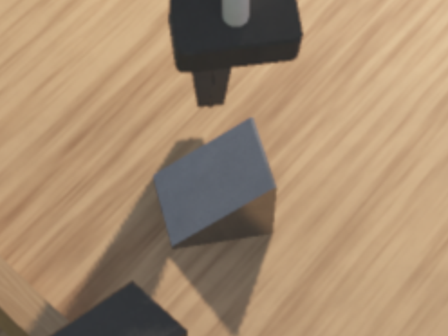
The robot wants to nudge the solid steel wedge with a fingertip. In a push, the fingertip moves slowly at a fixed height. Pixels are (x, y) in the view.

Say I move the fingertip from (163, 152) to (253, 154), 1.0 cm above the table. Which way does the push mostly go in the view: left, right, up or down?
right

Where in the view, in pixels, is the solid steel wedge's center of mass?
(226, 187)

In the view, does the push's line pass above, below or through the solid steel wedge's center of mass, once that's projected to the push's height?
Above it

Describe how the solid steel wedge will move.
It slides, and turns clockwise by about 10° (seen from above).
